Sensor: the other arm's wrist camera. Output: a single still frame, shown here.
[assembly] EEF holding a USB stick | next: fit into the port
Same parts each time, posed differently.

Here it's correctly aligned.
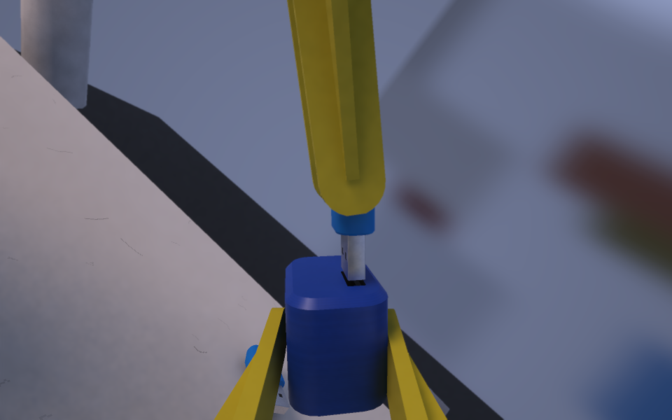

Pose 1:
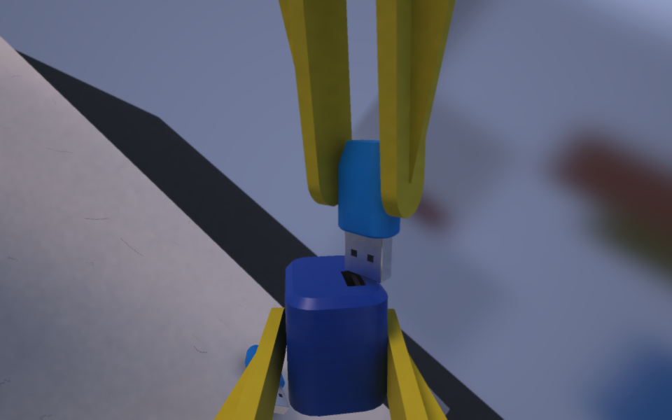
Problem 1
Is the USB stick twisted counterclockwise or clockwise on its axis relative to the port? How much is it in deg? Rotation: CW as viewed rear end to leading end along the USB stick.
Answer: 39 deg counterclockwise
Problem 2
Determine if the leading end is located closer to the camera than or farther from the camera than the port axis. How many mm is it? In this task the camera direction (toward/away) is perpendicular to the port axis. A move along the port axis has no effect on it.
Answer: 2 mm closer
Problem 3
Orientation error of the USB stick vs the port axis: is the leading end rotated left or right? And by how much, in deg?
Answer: 1 deg left
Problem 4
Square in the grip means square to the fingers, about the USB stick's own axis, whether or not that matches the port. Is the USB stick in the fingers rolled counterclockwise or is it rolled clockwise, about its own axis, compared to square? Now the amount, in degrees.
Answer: 8 deg clockwise
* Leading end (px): [367, 273]
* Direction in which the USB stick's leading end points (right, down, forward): [0.00, 0.97, 0.25]

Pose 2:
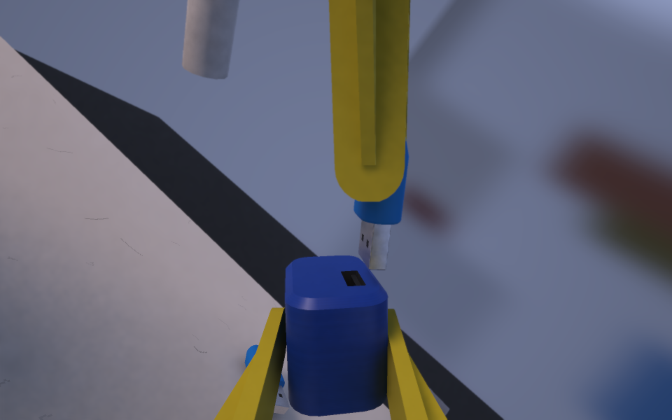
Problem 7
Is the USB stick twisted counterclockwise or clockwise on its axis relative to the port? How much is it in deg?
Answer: 2 deg counterclockwise
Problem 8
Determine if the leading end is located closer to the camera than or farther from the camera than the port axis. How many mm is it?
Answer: 1 mm closer
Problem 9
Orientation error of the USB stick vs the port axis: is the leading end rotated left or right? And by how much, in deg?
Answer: 6 deg left
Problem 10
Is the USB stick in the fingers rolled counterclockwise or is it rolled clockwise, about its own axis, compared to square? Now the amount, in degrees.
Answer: 21 deg counterclockwise
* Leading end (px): [371, 261]
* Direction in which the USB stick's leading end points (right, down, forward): [-0.08, 0.98, 0.21]

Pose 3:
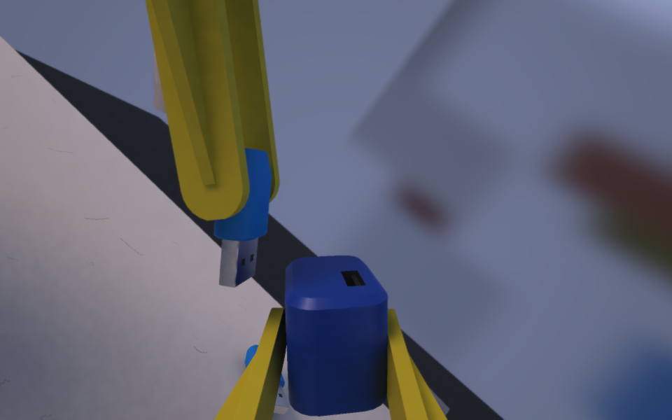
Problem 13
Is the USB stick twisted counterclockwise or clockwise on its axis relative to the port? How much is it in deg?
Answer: 19 deg clockwise
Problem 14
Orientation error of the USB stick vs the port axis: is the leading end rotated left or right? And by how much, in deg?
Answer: 7 deg left
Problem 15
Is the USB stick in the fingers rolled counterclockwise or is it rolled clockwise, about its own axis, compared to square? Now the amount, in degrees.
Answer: 0 deg
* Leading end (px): [237, 279]
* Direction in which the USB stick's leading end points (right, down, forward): [-0.11, 0.99, 0.11]

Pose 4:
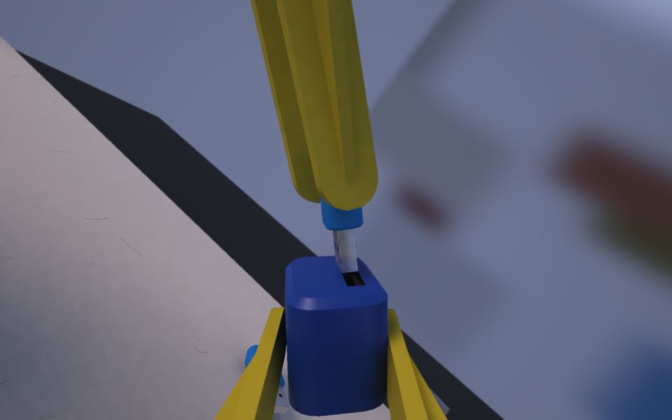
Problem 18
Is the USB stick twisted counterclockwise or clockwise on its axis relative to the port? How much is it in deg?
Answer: 0 deg
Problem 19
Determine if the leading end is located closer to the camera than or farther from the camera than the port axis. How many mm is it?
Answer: 4 mm farther
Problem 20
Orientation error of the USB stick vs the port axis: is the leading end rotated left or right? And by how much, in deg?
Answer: 5 deg right
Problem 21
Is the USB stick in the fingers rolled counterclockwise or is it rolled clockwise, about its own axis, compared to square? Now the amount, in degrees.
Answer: 16 deg clockwise
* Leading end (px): [346, 266]
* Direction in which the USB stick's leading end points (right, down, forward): [0.09, 0.98, 0.15]

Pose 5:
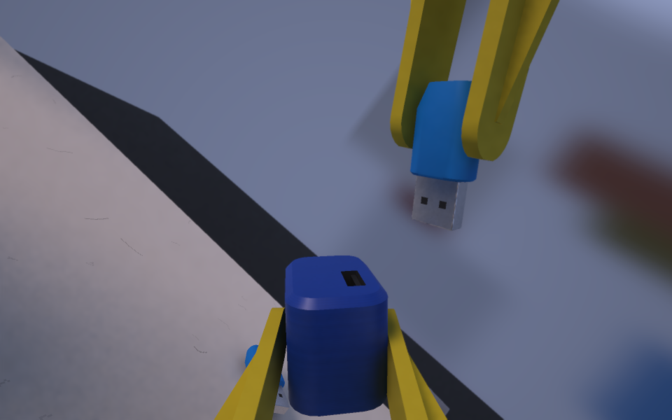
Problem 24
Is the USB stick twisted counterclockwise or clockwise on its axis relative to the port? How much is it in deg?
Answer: 34 deg counterclockwise
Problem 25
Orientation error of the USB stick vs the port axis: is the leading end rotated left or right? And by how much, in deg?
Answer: 5 deg left
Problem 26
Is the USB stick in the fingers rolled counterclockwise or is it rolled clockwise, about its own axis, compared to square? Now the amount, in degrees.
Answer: 1 deg counterclockwise
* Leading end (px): [435, 223]
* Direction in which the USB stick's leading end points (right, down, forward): [-0.06, 0.97, 0.23]

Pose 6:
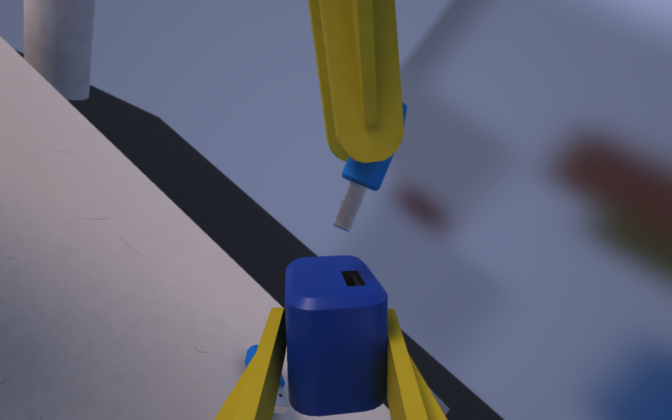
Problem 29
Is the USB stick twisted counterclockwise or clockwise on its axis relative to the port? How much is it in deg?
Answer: 10 deg clockwise
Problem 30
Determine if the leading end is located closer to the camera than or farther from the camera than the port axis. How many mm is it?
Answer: 0 mm
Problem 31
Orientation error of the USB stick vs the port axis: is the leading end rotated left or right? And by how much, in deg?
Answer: 23 deg left
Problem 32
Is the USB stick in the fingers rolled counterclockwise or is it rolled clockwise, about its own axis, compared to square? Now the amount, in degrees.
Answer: 10 deg clockwise
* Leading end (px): [341, 226]
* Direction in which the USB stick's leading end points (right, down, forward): [-0.38, 0.92, 0.06]

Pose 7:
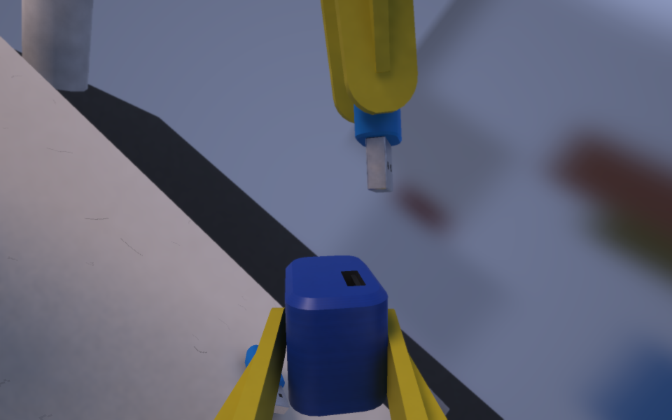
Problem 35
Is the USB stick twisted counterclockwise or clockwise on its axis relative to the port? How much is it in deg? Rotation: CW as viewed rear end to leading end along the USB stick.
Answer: 23 deg clockwise
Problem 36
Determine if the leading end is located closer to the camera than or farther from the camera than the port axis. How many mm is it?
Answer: 5 mm closer
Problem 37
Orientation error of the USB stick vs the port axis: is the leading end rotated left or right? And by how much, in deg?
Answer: 2 deg right
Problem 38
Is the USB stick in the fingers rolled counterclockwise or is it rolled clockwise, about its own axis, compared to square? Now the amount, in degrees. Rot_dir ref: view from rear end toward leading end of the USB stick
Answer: 23 deg clockwise
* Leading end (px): [381, 191]
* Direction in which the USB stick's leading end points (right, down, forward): [0.04, 1.00, -0.02]
